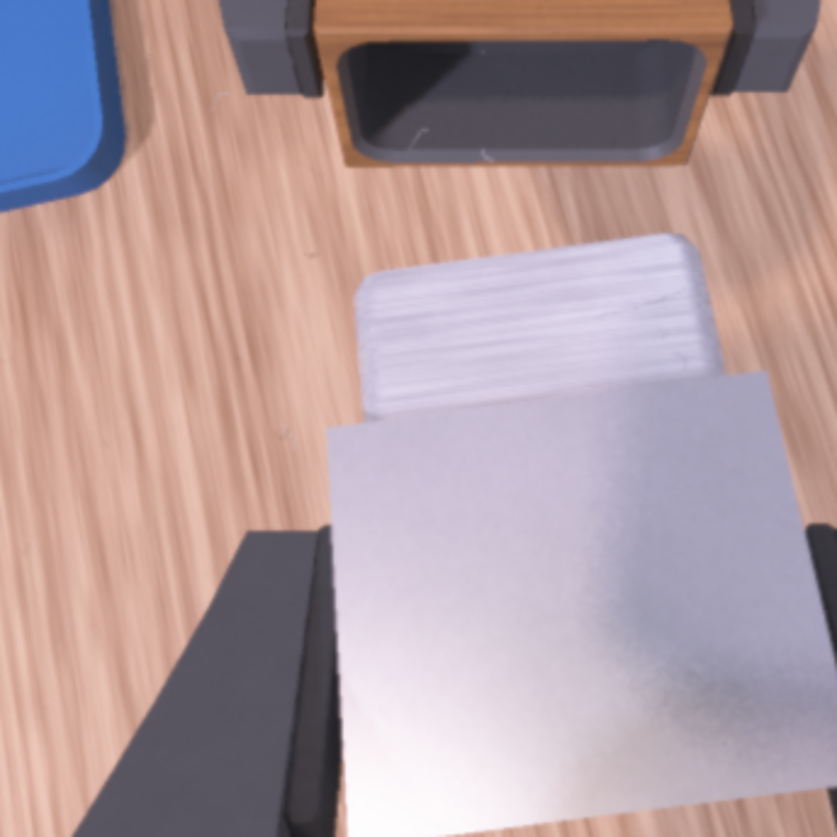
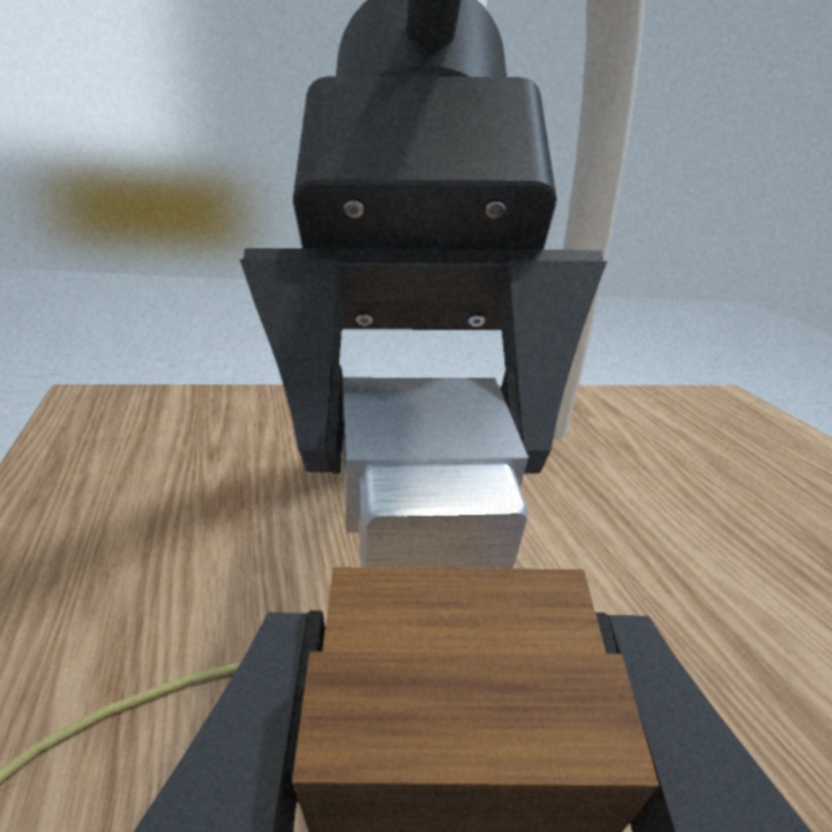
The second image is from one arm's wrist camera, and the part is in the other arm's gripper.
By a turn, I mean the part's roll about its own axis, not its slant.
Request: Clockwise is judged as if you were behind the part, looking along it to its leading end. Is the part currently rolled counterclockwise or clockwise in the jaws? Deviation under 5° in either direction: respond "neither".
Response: neither
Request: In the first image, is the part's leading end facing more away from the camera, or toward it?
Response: away
